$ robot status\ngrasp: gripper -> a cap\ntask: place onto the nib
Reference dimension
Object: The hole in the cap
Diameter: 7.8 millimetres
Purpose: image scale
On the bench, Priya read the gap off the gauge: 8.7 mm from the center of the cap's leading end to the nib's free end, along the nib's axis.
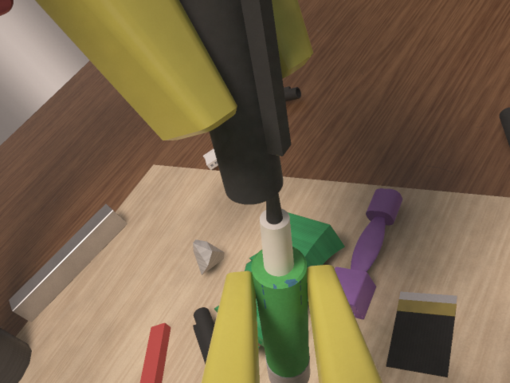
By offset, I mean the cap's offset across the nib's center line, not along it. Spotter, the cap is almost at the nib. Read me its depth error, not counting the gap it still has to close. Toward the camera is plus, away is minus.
+10.1 mm

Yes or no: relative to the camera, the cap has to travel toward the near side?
No

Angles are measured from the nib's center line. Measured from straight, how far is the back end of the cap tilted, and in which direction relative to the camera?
3.6°, away from the camera

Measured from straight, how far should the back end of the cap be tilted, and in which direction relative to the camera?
3.6°, toward the camera

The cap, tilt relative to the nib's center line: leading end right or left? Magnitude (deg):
3.8° right

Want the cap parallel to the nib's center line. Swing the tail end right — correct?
yes
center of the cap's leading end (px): (254,185)
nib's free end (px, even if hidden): (271,181)
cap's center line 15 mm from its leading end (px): (237,107)
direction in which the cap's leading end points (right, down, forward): [0.17, 0.75, 0.63]
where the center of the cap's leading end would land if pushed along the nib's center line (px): (258,221)
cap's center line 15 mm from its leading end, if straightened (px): (244,110)
